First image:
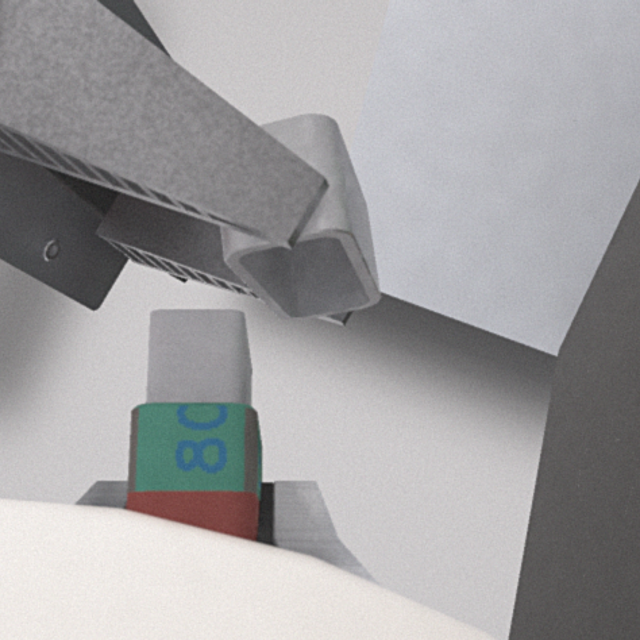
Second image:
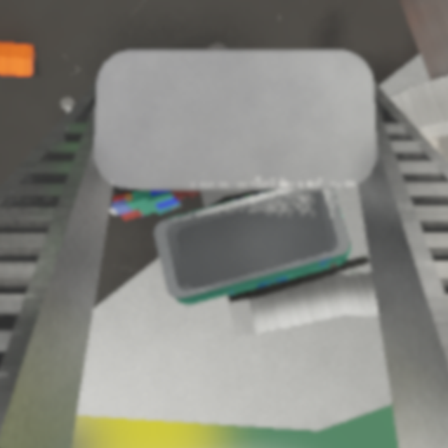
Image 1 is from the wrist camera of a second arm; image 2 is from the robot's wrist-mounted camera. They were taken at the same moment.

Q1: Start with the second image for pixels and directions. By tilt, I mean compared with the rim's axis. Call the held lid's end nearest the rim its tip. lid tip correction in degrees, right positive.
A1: 3
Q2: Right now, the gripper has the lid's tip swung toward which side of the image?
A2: Left
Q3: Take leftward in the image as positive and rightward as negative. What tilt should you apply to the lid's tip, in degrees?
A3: -3°
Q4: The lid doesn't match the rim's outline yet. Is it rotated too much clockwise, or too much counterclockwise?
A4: It's rotated too much clockwise.
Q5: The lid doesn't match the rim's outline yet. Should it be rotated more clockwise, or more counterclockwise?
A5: It should be rotated more counterclockwise.
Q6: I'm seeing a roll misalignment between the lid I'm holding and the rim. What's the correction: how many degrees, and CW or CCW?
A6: 15° CCW
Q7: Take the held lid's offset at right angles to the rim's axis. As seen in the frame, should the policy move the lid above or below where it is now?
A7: Below
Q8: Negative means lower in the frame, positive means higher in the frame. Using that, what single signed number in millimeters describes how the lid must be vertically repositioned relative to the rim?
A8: -17.3 mm
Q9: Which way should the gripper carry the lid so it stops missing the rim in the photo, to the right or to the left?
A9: It should carry it to the right.
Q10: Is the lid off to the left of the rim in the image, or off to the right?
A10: It's off to the left.
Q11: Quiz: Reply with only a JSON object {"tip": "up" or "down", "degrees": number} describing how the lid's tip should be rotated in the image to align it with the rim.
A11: {"tip": "down", "degrees": 6}
